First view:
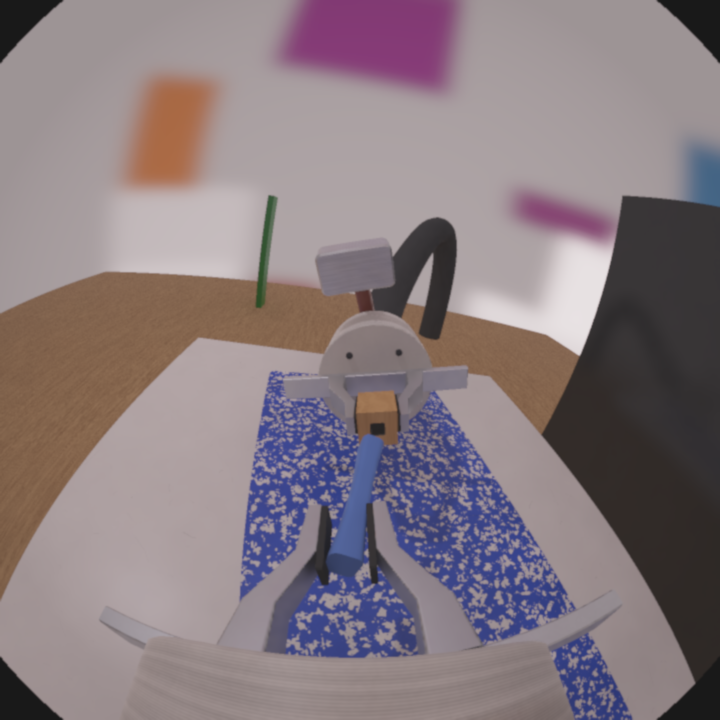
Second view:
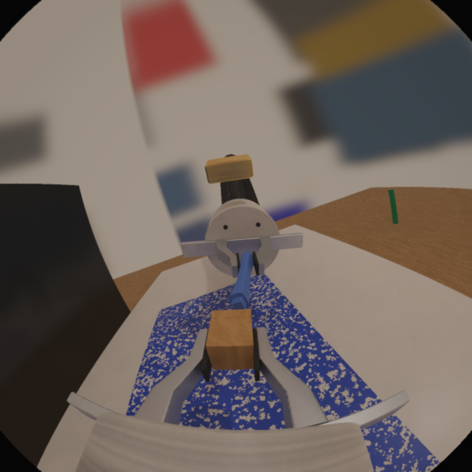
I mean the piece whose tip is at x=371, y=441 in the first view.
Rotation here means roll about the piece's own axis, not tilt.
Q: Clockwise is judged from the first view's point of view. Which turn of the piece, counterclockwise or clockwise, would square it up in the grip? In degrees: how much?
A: 23° counterclockwise
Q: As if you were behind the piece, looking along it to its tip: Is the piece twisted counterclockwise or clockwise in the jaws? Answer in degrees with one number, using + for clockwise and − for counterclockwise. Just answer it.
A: 23
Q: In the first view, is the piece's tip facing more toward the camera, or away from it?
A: Away
